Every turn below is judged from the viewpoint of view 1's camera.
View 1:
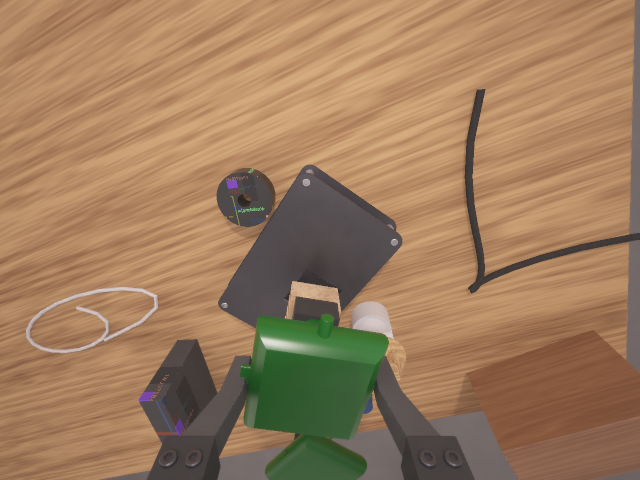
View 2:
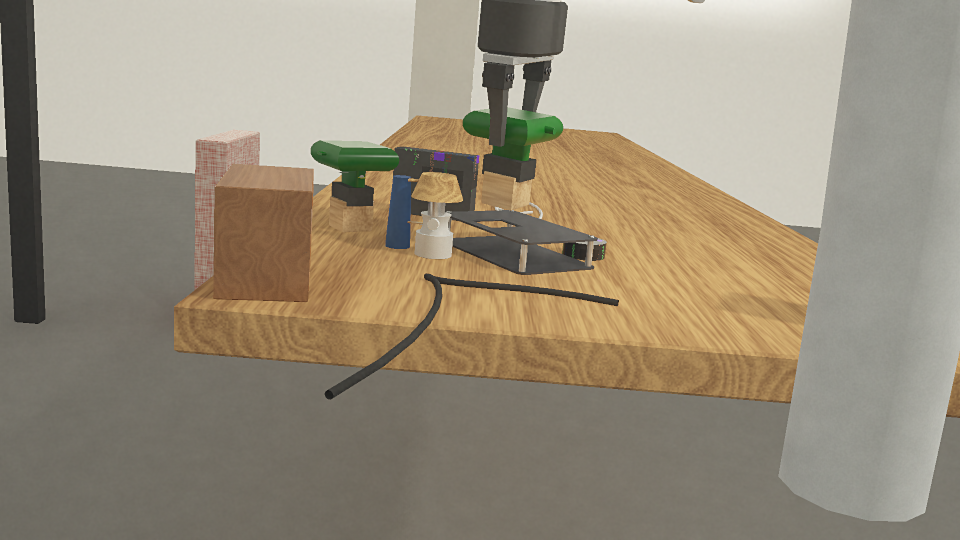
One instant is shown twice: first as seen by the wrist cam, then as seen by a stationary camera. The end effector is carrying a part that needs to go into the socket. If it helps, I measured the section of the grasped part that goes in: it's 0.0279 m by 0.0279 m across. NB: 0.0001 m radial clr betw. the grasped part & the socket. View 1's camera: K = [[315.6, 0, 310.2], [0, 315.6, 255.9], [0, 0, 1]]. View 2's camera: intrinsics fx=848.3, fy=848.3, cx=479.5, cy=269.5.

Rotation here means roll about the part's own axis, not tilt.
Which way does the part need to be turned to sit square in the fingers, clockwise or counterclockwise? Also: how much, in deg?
counterclockwise, 11 degrees
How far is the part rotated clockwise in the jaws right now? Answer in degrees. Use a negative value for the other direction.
11
